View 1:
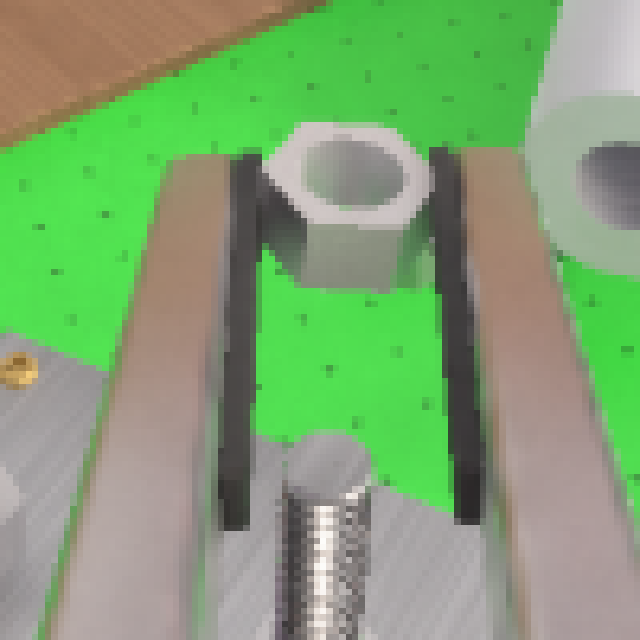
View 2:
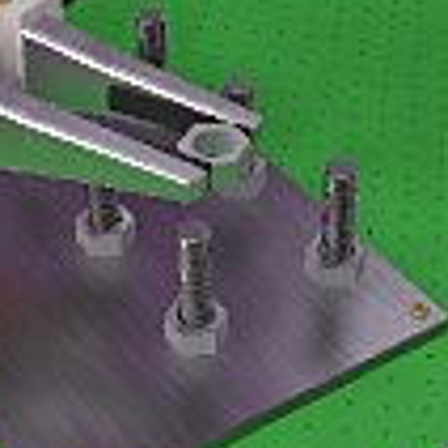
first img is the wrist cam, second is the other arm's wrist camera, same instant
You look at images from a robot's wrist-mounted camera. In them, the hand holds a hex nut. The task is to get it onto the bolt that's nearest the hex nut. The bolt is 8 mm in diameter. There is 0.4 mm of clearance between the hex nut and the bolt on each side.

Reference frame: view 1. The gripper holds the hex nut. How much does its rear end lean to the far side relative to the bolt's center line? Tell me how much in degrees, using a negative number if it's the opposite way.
0
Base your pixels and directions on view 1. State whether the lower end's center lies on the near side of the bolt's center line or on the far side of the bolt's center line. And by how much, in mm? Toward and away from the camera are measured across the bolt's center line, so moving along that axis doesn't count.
Far side, 5.9 mm
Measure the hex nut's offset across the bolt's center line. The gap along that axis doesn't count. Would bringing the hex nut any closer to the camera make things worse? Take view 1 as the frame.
No
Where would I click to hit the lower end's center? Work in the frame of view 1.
x=341, y=239
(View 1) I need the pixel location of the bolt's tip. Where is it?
x=328, y=463
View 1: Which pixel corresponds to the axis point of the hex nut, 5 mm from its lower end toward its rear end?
x=348, y=190
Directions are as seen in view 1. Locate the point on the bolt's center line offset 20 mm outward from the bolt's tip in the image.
x=340, y=274
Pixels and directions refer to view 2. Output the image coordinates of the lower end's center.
x=215, y=169
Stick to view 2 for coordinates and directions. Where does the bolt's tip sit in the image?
x=193, y=230
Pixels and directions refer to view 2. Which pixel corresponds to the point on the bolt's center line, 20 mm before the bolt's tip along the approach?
x=190, y=154
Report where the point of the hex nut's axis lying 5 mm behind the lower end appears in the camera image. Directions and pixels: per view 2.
x=214, y=150
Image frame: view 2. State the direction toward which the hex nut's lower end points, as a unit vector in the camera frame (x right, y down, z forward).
[0.05, 0.66, 0.75]
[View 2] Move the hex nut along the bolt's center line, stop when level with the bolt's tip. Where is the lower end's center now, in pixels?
x=216, y=239
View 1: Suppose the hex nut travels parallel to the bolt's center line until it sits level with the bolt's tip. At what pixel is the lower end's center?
x=330, y=410
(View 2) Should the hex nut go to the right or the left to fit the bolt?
It should go to the left.
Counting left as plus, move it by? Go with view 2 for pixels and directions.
5.0 mm
